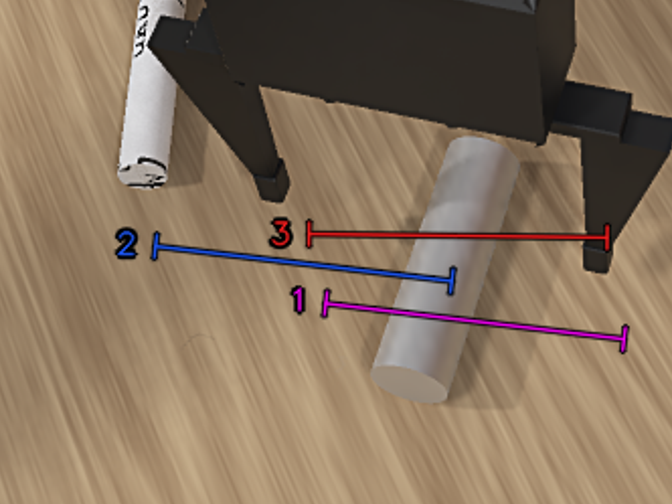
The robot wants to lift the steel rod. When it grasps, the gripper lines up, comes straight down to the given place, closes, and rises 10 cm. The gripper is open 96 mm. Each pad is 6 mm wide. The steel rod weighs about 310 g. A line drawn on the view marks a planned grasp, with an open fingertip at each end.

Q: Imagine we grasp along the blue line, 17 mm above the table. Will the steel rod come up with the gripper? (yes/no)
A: no
